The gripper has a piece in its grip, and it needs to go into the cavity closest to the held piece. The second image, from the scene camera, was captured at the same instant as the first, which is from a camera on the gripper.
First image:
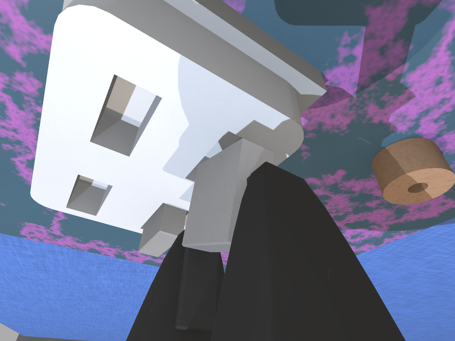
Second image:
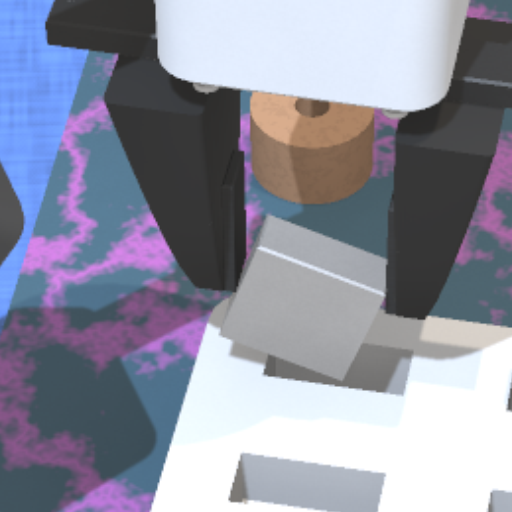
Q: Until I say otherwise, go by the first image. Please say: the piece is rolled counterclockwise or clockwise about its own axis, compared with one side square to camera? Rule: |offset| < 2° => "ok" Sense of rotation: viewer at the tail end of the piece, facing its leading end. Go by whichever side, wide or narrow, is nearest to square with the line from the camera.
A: Clockwise
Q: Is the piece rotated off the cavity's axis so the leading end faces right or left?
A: Right
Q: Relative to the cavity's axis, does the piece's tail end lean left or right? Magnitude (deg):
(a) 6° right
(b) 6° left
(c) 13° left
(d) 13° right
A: b
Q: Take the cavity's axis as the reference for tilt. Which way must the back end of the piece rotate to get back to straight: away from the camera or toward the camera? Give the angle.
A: Toward the camera, 17°
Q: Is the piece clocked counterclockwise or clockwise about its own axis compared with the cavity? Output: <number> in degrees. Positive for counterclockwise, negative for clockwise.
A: 0
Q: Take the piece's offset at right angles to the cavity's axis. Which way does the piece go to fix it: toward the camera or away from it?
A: Away from the camera, 10 mm.
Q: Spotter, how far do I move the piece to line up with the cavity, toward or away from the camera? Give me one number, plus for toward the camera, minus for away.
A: -10 mm
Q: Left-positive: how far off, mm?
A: -4 mm
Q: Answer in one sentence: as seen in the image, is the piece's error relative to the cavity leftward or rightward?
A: Its error is rightward.
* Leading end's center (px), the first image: (232, 157)
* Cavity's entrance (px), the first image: (220, 163)
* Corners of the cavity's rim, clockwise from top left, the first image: (227, 130), (261, 147), (214, 189), (185, 178)
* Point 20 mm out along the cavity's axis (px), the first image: (217, 214)
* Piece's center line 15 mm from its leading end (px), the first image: (224, 205)
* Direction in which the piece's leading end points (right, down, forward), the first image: [0.15, -0.92, 0.37]
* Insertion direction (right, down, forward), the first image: [0.03, -0.78, 0.62]
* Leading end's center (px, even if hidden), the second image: (284, 342)
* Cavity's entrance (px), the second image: (338, 362)
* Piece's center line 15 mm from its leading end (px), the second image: (307, 294)
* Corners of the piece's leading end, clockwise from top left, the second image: (230, 305), (347, 348), (339, 380), (220, 336)
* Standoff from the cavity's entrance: 6 mm
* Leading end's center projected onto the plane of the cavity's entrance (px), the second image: (285, 362)
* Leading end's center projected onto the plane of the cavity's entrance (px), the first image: (232, 143)
